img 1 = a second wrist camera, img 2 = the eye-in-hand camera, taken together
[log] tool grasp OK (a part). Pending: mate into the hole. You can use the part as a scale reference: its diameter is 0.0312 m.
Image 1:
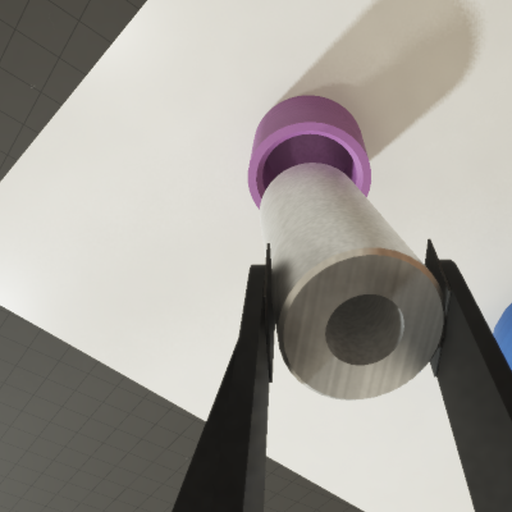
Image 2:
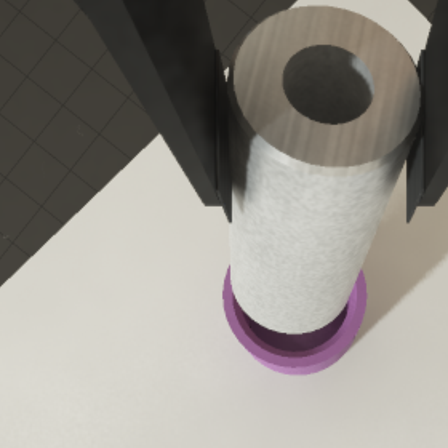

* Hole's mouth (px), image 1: (309, 180)
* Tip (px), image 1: (311, 213)
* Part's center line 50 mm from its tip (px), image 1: (346, 290)
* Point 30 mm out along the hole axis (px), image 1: (311, 229)
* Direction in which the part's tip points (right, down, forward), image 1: [-0.15, -0.30, 0.94]
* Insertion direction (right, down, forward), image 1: [-0.03, -0.50, 0.86]
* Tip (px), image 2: (291, 276)
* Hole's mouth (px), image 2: (294, 295)
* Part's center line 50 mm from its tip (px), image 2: (316, 149)
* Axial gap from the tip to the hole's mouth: 22 mm
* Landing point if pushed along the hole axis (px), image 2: (294, 294)
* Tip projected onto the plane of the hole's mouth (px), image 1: (309, 179)
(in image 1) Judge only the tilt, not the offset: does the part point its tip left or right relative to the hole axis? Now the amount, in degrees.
Left, 7.6°
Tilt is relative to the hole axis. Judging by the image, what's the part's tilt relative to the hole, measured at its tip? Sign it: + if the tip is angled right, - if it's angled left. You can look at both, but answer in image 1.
-7.6°
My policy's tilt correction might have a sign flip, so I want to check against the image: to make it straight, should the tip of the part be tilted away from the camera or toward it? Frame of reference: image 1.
The tip should be tilted toward the camera.
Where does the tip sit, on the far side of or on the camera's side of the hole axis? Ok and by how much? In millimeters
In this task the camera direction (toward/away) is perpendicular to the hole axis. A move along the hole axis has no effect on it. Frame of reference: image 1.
0 mm
